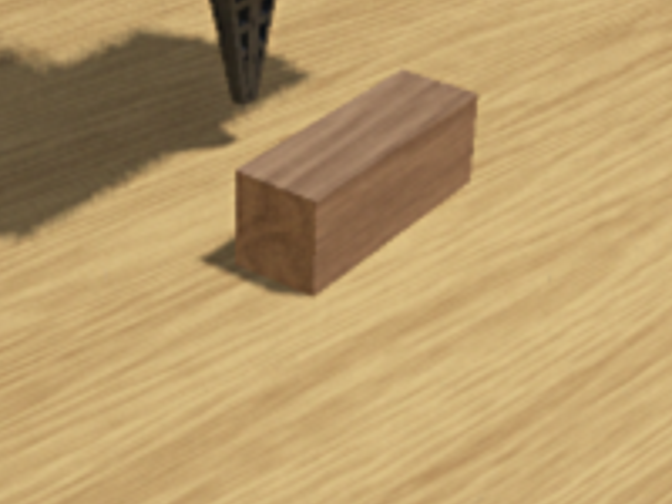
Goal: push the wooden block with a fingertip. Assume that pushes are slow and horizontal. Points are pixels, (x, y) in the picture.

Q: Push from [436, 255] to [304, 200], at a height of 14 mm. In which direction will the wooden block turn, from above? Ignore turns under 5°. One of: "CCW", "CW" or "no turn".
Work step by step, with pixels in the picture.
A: In the picture, it goes mostly left.
The center of mass is at [360, 176].
The push's line passes below the center of mass.
Pushing left, below the center of mass, turns it clockwise.
Answer: CW
